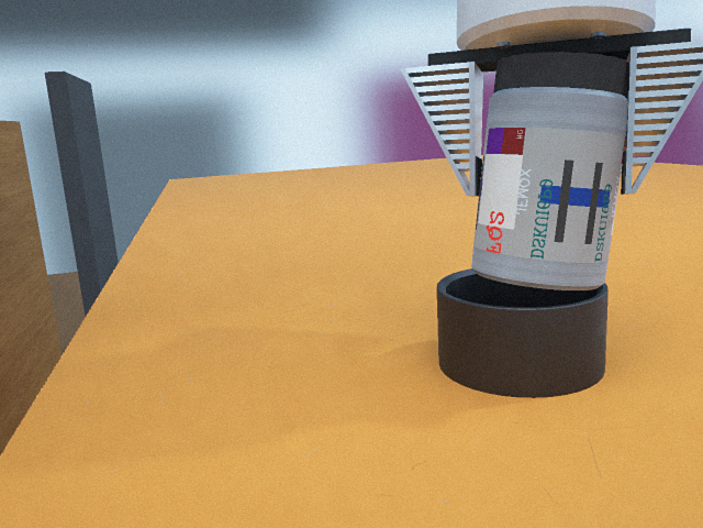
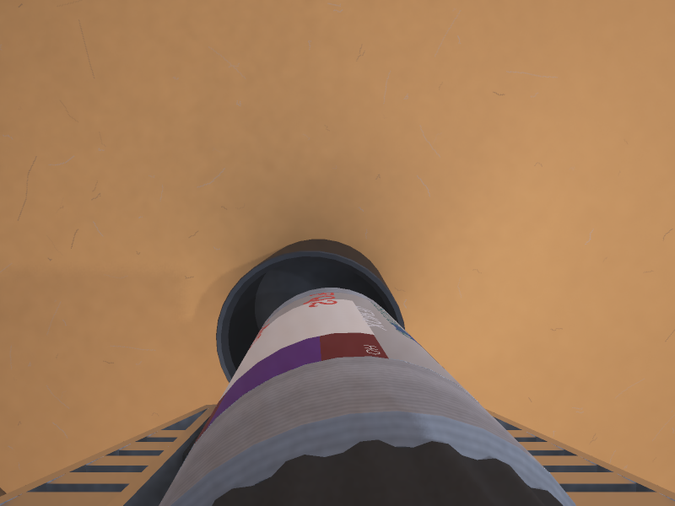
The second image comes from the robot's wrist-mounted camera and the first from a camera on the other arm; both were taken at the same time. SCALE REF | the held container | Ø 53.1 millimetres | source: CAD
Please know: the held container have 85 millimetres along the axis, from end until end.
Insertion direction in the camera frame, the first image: [0.06, 0.97, 0.23]
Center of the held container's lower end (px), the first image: (535, 277)
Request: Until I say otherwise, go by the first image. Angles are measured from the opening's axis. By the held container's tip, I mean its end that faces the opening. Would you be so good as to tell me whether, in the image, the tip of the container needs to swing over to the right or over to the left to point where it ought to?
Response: It needs to swing 6° over to the right.
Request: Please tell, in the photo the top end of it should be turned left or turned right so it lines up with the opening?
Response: left
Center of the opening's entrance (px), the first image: (519, 283)
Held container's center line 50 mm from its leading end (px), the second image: (346, 484)
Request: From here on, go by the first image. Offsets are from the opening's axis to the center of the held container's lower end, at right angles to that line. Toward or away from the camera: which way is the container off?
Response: Toward the camera
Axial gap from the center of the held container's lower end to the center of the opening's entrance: 4 mm
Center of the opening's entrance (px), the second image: (311, 344)
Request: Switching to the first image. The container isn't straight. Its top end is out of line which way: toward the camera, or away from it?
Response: away
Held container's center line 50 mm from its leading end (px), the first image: (550, 155)
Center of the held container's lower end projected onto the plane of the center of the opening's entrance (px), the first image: (535, 287)
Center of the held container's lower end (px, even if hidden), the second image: (329, 360)
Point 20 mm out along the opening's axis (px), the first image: (519, 237)
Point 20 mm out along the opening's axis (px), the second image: (303, 377)
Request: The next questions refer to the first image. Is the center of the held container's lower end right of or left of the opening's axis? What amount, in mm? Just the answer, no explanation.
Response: Right, 6 mm
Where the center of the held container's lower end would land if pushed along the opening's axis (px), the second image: (329, 354)
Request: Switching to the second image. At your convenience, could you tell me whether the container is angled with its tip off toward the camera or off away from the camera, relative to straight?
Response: Away
